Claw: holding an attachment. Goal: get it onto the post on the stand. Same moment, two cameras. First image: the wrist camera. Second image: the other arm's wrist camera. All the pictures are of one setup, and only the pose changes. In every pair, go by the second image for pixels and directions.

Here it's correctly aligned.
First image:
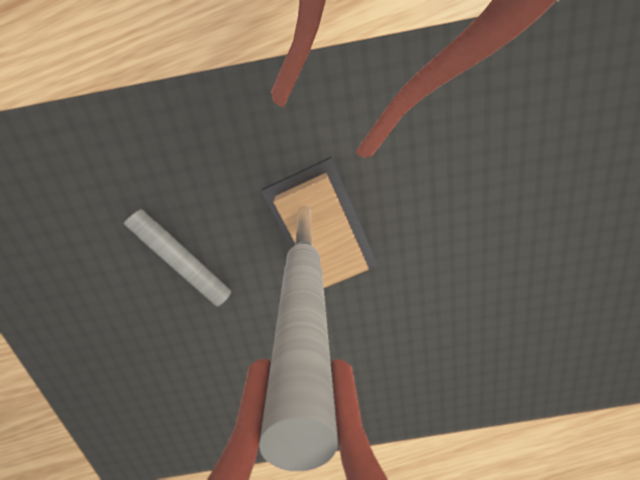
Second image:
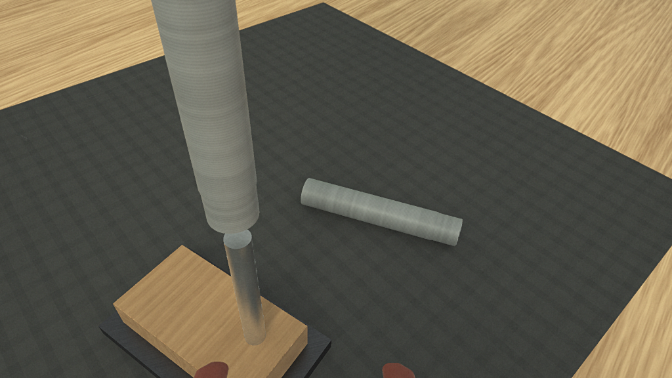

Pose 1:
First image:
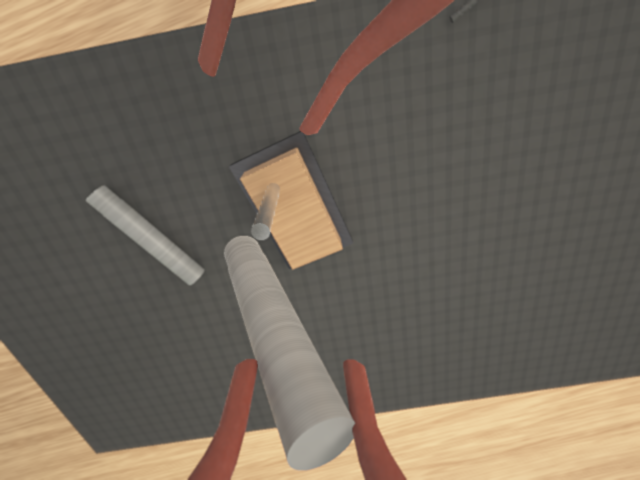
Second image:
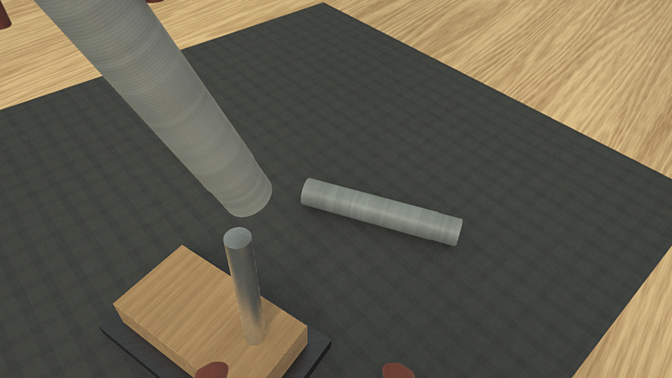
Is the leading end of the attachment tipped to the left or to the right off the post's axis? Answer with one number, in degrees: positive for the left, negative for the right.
-20
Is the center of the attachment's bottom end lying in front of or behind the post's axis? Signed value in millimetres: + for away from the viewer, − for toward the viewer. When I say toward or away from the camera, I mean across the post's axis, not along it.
5.1
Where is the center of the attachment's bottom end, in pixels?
[248, 195]
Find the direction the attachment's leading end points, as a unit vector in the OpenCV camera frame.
[0.28, 0.54, 0.79]

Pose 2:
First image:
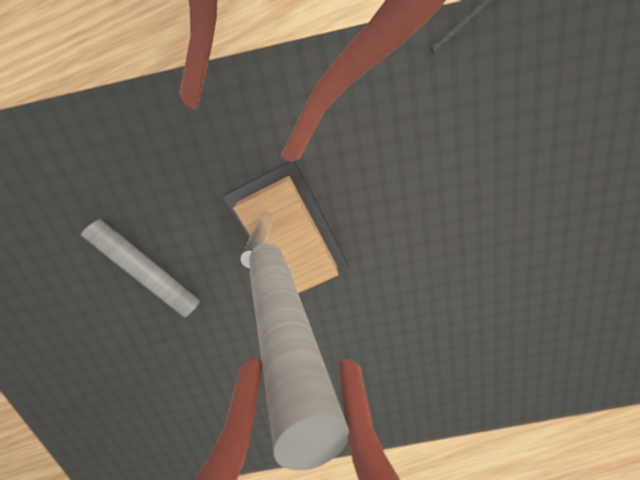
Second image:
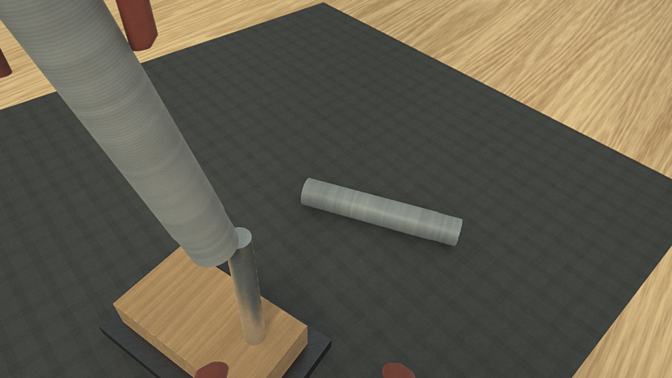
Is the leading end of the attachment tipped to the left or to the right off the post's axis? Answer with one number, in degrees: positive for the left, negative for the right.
-13
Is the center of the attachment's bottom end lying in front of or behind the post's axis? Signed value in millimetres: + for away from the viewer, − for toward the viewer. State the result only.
-3.0
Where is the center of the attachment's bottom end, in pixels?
[214, 245]
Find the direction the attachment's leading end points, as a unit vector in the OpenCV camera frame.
[0.17, 0.63, 0.76]
